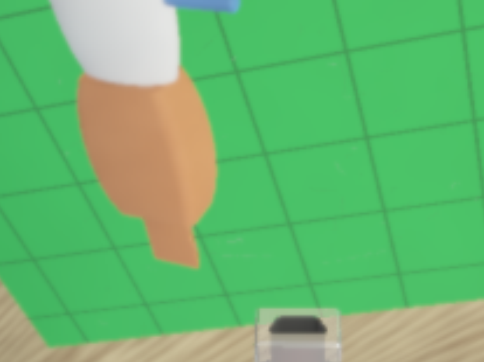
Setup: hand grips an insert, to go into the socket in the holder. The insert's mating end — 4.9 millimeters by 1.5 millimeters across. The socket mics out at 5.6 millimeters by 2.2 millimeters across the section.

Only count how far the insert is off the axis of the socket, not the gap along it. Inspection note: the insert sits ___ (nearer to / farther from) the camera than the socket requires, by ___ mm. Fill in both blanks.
Farther from, 2.9 mm
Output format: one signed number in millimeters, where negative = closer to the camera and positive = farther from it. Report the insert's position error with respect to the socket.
2.9
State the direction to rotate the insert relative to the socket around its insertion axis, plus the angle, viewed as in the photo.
counterclockwise, 23°
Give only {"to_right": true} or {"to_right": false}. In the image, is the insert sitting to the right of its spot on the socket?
{"to_right": false}
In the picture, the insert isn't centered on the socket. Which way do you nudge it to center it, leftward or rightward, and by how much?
Rightward, 11.1 mm
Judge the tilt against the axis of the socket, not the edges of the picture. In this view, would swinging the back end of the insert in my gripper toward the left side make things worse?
Yes
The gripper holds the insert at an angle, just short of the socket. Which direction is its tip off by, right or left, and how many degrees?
Right, 6 degrees
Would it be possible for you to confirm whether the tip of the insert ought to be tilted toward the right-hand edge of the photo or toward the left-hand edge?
It ought to be tilted toward the left-hand edge.
